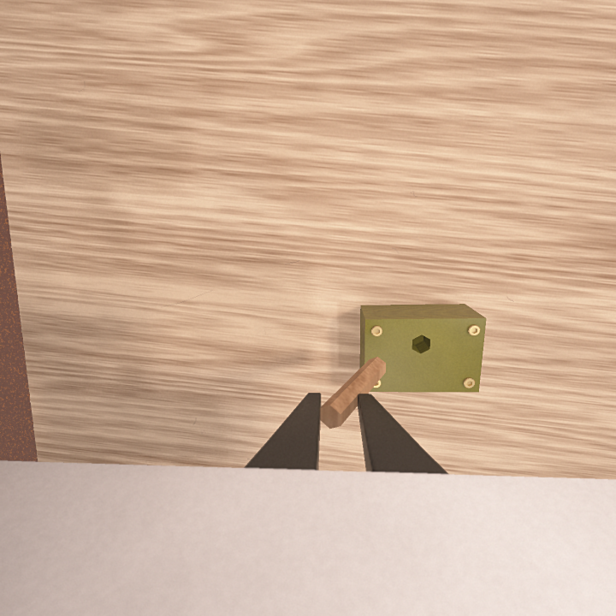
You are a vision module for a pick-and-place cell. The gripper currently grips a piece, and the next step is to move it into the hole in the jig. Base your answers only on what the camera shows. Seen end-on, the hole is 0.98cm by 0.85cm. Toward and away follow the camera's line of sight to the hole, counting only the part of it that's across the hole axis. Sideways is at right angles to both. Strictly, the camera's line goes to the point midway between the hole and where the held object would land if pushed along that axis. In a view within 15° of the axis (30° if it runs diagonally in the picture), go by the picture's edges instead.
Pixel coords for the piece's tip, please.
(377, 366)
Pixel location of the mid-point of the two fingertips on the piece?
(339, 399)
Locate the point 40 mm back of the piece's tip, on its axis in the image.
(335, 411)
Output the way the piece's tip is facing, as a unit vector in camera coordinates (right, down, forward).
[0.50, -0.24, 0.83]
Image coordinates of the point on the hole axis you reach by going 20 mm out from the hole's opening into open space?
(432, 360)
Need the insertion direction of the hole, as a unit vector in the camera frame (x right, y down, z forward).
[0.06, -0.25, 0.97]
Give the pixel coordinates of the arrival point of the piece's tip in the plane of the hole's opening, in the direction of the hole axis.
(370, 345)
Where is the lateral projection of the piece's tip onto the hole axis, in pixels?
(435, 365)
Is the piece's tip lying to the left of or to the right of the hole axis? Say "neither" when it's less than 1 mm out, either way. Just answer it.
Left
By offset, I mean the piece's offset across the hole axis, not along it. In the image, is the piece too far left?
Yes
